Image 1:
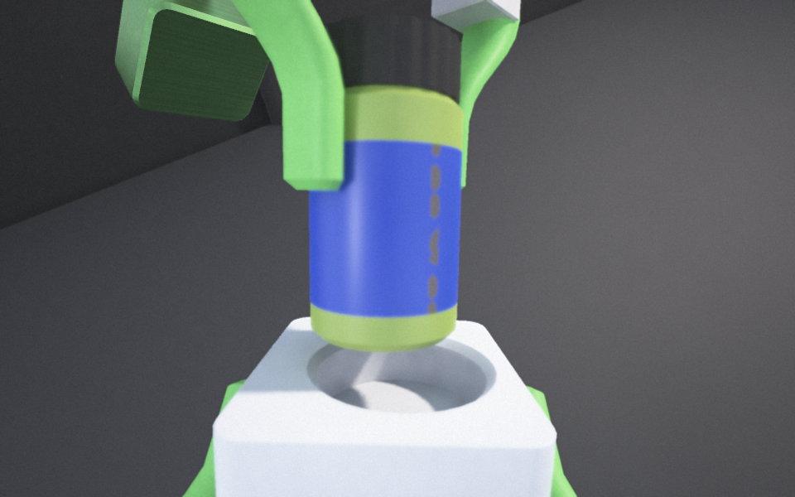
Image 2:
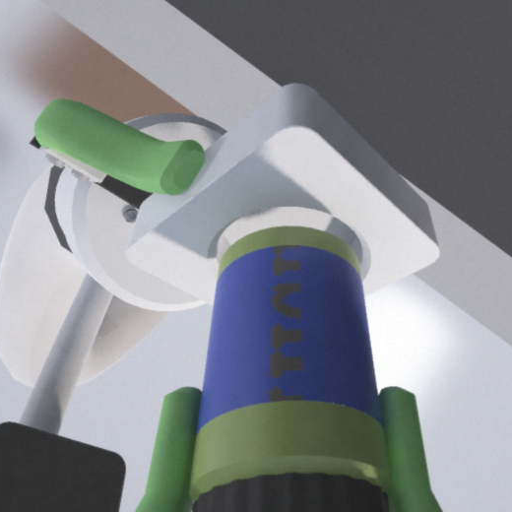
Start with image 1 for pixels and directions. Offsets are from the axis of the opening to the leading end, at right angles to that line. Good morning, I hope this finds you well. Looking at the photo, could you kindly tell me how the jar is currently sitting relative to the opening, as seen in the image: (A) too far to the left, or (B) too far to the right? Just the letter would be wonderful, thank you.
A

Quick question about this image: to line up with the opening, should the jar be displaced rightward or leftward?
It should be displaced rightward.

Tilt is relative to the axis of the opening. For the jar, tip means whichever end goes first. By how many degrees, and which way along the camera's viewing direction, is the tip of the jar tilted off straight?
2° toward the camera

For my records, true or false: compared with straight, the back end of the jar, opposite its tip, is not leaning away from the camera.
False

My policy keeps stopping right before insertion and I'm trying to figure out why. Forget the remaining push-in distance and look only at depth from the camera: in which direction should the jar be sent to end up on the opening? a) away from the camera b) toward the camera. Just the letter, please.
b

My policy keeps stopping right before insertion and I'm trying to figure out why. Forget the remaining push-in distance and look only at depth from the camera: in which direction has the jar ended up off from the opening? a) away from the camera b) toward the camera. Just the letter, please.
a
